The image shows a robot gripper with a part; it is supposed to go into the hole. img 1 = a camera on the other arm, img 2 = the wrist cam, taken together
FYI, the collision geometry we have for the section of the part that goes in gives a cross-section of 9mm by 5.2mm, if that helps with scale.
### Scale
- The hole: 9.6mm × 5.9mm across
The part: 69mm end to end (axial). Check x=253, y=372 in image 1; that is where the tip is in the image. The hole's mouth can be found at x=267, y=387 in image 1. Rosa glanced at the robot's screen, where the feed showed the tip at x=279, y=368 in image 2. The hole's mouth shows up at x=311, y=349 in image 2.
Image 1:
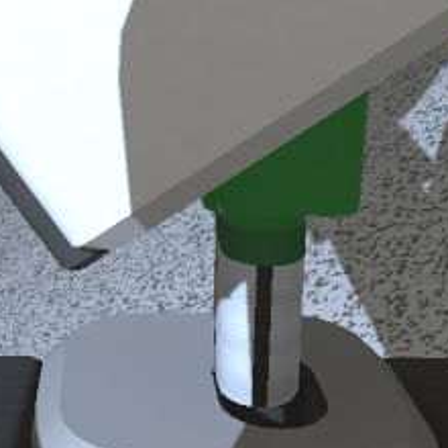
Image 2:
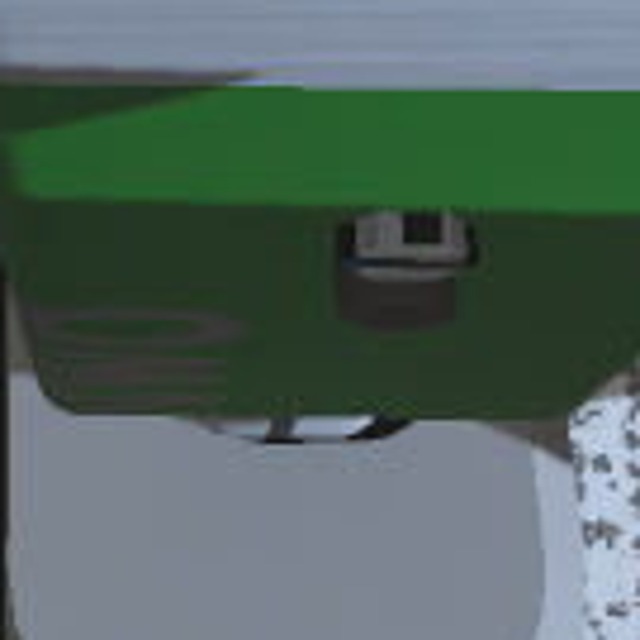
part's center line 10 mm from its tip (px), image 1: x=258, y=229
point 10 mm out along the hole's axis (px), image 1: x=272, y=238
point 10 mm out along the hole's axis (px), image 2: x=314, y=293
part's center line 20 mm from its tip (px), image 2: x=320, y=247
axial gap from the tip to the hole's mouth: 0 mm
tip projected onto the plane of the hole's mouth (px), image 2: x=279, y=370
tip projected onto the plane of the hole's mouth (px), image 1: x=253, y=377
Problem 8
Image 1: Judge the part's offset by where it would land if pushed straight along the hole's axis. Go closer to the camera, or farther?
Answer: Closer.
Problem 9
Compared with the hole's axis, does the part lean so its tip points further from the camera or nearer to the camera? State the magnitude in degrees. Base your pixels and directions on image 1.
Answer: 4° further
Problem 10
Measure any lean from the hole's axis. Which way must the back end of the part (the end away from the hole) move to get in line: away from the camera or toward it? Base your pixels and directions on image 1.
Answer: Away from the camera
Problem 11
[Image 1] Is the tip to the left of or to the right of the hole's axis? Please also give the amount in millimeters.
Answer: 1 mm left
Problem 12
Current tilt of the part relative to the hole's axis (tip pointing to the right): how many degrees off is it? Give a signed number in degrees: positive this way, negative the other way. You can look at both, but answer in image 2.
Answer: -4
